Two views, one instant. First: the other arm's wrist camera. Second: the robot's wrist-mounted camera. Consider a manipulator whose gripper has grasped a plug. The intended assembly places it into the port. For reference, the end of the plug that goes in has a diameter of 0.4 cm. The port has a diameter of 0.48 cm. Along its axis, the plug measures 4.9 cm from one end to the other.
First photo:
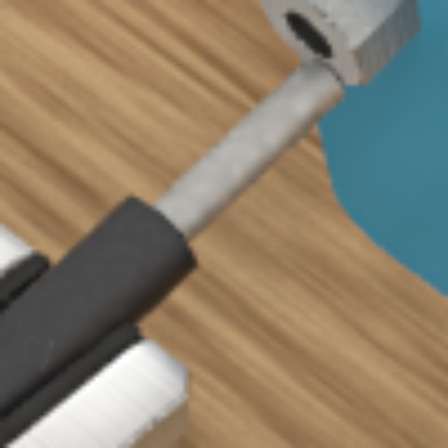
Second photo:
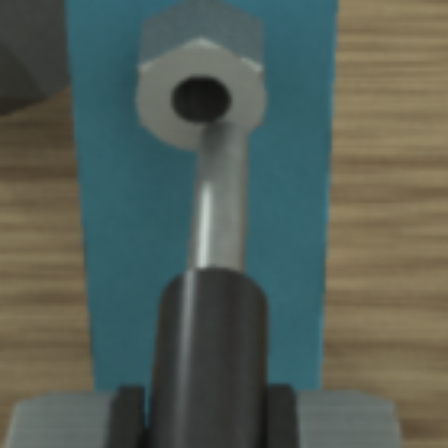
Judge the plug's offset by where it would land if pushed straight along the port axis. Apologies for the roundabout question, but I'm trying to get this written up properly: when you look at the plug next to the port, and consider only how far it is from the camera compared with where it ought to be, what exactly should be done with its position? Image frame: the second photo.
Move it closer to the camera

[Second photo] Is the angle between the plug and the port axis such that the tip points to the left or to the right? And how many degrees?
Right, 1.7°

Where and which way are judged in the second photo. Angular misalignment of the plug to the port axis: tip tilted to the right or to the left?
Right

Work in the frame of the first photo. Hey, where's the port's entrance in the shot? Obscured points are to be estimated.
(309, 35)

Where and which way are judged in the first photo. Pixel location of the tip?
(330, 73)

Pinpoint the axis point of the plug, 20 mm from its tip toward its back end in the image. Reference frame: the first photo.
(143, 250)

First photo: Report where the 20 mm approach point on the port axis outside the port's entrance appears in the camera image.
(125, 218)

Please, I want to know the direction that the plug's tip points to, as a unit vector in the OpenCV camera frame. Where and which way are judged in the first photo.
[0.65, -0.70, 0.30]

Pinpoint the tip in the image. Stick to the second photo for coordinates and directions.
(223, 136)

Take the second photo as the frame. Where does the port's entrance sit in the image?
(201, 99)

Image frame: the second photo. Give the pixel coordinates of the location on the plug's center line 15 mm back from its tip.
(215, 274)

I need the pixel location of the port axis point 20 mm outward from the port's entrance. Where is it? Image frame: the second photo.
(194, 290)

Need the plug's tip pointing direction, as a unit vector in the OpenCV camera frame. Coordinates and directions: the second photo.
[0.02, -0.48, 0.88]

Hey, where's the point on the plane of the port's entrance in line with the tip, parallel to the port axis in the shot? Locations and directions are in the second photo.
(223, 134)

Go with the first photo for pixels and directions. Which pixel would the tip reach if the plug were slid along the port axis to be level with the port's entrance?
(332, 71)
